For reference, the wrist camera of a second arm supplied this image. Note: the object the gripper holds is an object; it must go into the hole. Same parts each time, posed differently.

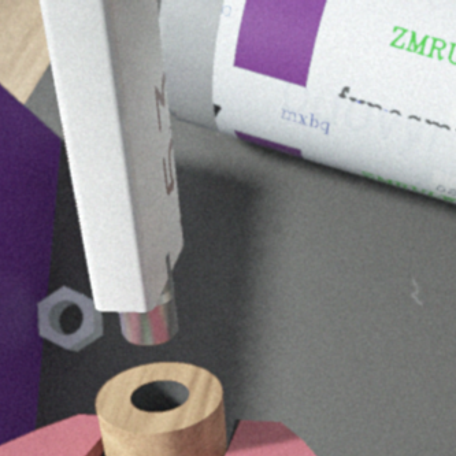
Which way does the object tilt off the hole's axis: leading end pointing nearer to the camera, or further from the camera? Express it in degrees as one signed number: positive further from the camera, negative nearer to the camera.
0.0
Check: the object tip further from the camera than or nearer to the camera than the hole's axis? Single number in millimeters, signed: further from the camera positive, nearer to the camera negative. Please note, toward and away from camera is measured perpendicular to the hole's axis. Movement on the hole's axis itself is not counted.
0.0
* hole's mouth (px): [159, 395]

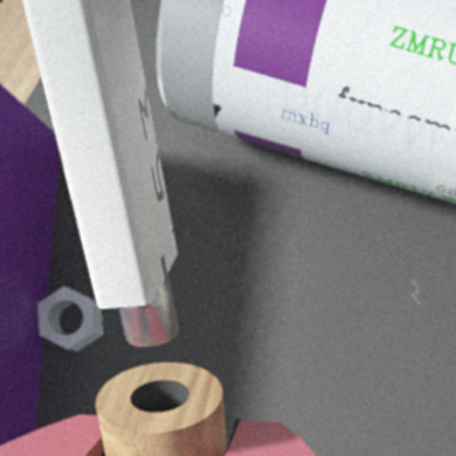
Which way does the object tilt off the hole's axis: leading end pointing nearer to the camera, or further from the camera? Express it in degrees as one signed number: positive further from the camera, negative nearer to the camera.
-7.0
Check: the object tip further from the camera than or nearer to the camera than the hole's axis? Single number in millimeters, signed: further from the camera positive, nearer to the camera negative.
4.3
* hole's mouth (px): [159, 395]

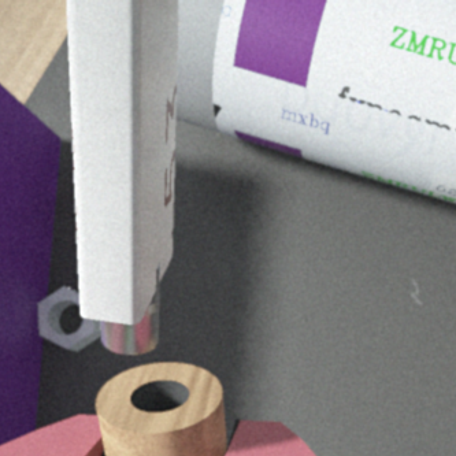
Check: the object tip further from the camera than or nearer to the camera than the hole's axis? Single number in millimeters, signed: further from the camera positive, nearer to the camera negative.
-2.0
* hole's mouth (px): [159, 395]

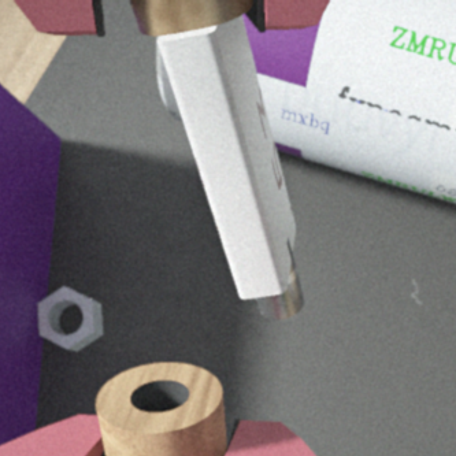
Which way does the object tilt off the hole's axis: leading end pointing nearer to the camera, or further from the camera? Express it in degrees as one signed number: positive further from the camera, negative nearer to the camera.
3.3
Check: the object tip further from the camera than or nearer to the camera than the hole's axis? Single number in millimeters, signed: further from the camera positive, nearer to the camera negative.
16.9
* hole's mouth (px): [159, 395]

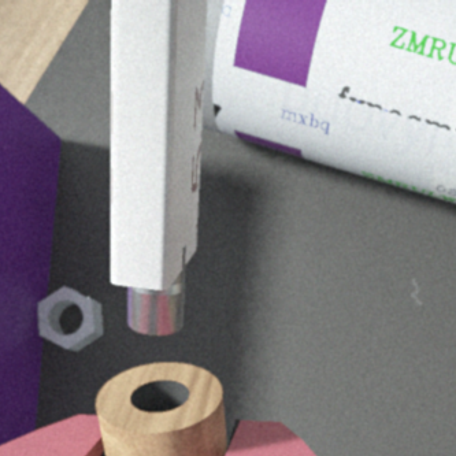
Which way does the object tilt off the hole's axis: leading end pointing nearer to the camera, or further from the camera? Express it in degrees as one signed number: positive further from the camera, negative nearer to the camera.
-7.8
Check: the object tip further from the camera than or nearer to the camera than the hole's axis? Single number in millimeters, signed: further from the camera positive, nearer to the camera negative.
1.5
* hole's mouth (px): [159, 395]

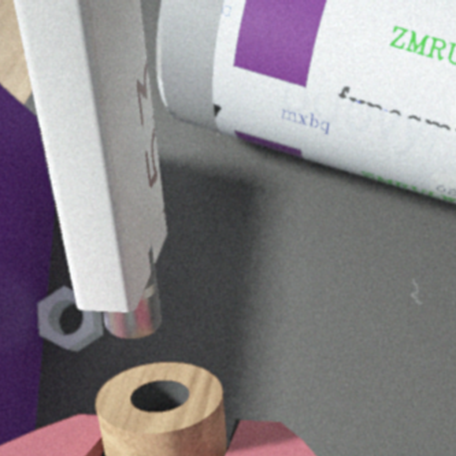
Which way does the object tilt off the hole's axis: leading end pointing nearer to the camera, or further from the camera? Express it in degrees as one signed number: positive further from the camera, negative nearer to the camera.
5.1
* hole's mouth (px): [159, 395]
